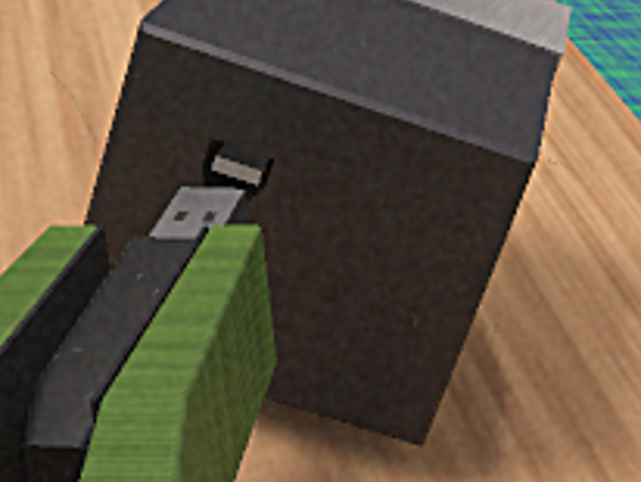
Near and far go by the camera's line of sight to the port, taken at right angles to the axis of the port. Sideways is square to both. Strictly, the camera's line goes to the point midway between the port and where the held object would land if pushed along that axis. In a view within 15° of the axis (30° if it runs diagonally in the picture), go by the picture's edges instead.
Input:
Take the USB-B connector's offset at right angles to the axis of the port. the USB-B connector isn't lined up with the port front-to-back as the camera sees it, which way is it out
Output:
forward, toward the camera

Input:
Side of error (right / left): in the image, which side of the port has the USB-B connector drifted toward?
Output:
Right

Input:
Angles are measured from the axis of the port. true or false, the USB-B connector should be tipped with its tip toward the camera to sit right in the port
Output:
false

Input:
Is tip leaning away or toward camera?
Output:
toward

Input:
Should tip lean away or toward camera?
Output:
away

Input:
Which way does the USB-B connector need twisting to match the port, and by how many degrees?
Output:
Clockwise, 21.1°
